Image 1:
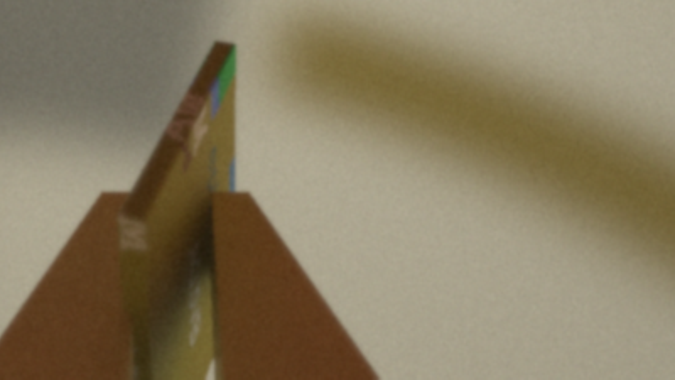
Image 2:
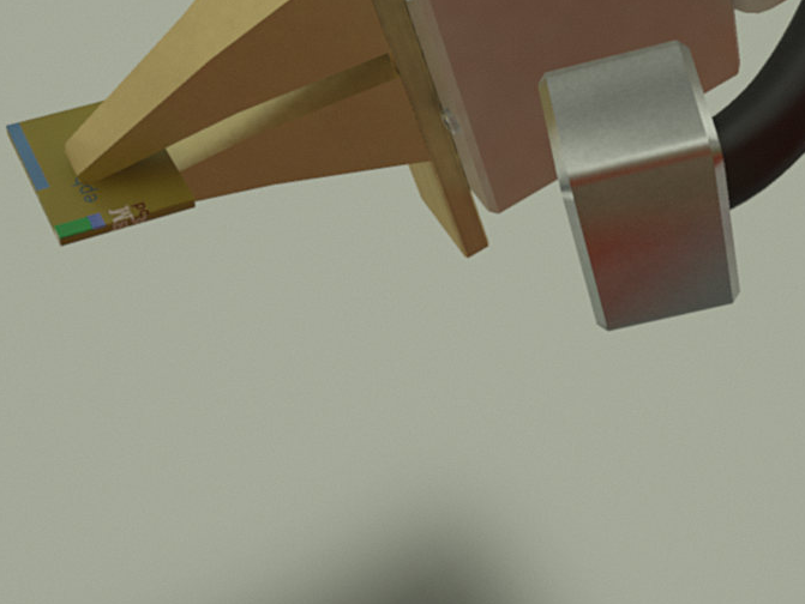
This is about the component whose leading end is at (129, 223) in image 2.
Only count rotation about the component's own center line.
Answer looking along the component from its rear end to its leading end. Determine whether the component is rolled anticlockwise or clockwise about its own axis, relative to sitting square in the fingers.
anticlockwise
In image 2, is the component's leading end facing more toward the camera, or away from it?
toward
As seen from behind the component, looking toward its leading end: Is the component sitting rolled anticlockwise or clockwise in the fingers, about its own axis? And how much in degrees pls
19.2 deg anticlockwise
